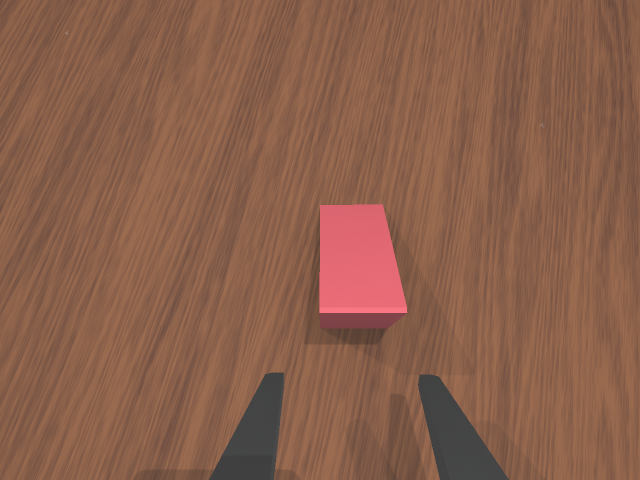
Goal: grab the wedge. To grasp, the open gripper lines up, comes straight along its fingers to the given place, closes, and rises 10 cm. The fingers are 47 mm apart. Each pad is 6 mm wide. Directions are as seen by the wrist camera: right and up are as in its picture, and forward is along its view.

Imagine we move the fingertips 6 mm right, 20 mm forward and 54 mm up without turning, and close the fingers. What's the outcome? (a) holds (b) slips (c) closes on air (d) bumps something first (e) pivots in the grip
c

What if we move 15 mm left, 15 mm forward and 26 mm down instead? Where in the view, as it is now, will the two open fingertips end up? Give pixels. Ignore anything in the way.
[247, 432] and [370, 434]
